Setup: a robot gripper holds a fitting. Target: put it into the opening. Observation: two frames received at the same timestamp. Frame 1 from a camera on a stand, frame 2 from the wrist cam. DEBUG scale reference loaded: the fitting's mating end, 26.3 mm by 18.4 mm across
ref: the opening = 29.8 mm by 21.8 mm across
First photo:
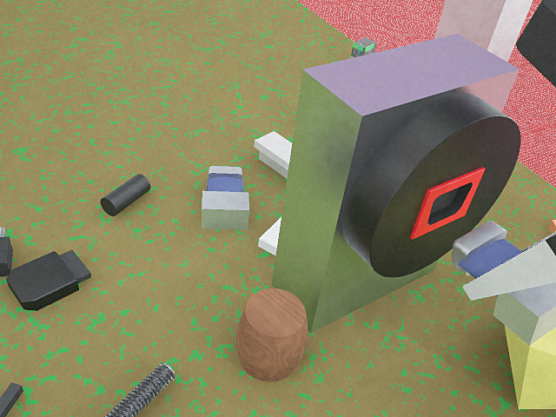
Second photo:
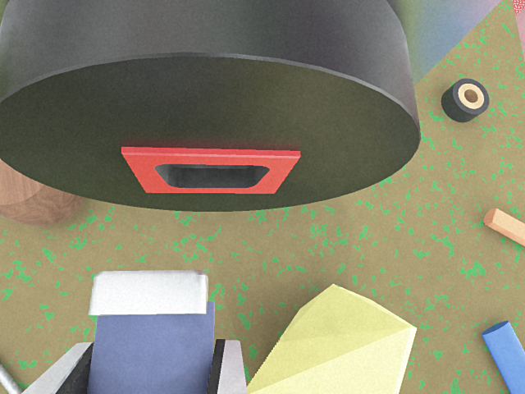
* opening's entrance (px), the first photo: (448, 204)
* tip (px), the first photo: (470, 243)
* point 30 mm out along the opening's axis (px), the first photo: (492, 240)
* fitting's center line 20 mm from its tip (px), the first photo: (502, 267)
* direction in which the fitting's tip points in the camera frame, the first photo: [-0.52, -0.53, 0.67]
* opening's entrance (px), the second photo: (212, 177)
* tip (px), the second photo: (159, 276)
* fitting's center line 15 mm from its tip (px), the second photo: (154, 340)
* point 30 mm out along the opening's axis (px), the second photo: (213, 288)
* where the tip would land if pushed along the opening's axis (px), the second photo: (163, 175)
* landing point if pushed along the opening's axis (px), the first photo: (431, 210)
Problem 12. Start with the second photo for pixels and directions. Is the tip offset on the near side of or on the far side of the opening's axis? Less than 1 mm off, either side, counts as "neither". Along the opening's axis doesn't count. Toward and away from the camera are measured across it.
neither
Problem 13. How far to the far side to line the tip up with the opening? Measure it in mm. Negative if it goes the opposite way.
0
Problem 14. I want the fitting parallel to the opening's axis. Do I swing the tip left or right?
left
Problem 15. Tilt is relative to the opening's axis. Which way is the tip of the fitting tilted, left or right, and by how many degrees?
Right, 2.5 degrees
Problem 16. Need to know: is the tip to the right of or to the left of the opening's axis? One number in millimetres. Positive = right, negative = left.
-13
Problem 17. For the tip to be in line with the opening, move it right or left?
right
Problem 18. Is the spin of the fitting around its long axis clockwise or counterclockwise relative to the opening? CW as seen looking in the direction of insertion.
counterclockwise
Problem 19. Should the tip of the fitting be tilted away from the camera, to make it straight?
No
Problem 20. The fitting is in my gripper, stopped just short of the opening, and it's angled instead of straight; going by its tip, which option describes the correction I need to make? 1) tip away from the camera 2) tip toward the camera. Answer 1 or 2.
2
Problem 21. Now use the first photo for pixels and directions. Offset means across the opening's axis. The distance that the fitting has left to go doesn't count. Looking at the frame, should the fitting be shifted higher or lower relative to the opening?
Higher
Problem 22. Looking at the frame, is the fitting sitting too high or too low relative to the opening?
Too low
